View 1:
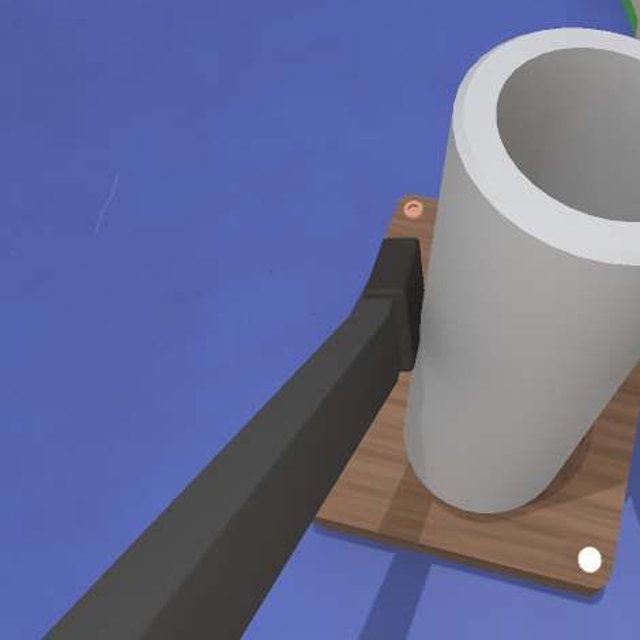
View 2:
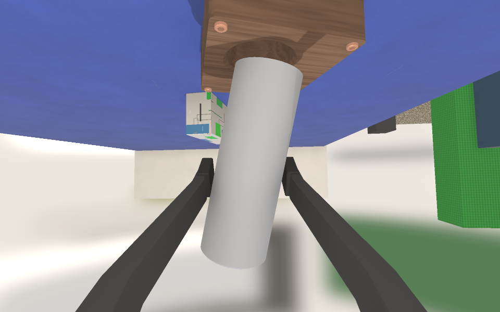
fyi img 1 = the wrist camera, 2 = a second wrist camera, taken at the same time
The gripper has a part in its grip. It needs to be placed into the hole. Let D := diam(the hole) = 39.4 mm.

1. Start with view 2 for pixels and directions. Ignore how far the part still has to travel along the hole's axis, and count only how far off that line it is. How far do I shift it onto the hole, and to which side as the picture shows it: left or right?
5 mm to the left
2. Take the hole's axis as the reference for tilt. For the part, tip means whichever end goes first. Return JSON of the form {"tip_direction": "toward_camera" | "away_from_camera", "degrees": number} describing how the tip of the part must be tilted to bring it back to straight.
{"tip_direction": "away_from_camera", "degrees": 5}
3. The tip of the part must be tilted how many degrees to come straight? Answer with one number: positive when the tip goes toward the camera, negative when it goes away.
-5°
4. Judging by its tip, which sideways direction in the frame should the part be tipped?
Left
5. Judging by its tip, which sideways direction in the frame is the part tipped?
Right
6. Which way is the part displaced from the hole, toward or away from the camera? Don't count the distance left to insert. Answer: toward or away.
toward
